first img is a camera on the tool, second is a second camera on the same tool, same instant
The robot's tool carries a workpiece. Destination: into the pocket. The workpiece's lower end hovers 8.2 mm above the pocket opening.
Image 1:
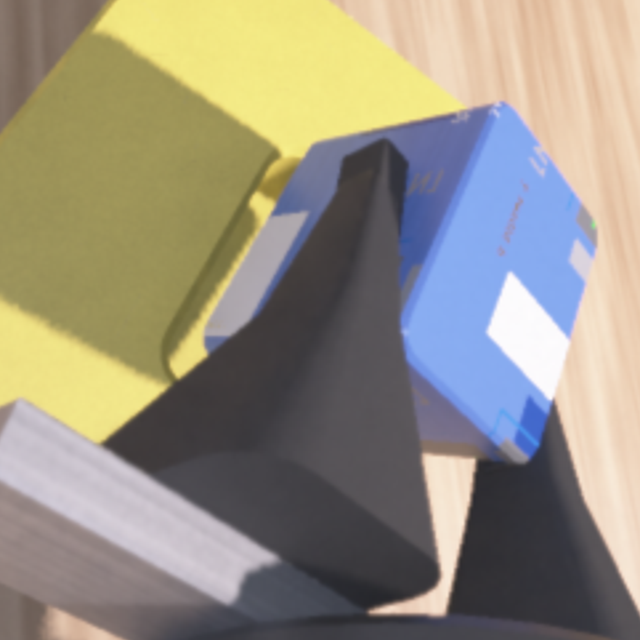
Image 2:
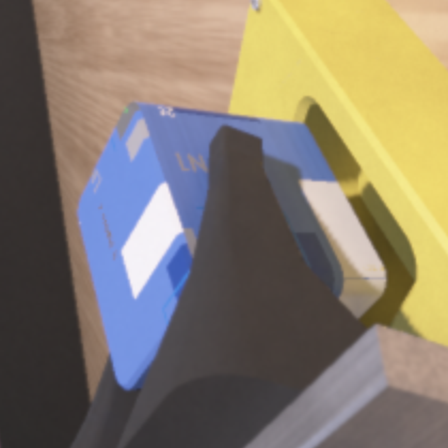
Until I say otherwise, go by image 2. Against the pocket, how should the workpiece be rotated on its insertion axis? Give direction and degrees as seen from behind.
Anticlockwise 2°
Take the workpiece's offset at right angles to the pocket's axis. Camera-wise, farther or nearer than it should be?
Farther
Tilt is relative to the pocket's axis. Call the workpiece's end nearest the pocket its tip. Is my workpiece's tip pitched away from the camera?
Yes.
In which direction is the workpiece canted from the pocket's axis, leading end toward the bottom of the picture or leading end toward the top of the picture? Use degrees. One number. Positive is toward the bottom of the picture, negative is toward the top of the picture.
11
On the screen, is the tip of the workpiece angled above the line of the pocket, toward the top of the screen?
No
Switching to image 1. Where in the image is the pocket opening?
(315, 298)
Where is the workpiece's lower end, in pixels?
(324, 289)
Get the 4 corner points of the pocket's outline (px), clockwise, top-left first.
(286, 141), (438, 245), (347, 467), (158, 366)
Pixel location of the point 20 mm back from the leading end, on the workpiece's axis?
(401, 284)
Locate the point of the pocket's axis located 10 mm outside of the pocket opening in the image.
(338, 289)
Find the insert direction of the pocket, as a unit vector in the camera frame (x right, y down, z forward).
[-0.59, 0.29, 0.75]
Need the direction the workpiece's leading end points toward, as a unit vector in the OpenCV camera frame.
[-0.80, 0.13, 0.59]
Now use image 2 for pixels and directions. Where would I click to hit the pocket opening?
(332, 228)
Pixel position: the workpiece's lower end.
(301, 243)
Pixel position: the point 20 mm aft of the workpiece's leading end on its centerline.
(231, 242)
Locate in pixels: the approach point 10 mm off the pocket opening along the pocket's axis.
(295, 236)
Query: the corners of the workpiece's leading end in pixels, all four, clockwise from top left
(302, 119), (391, 282), (301, 372), (235, 213)
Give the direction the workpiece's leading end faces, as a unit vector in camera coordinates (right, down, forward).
[0.85, 0.08, 0.53]
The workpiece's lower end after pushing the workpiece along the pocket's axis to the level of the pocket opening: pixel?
(331, 235)
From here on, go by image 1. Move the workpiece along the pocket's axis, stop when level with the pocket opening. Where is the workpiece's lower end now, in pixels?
(305, 296)
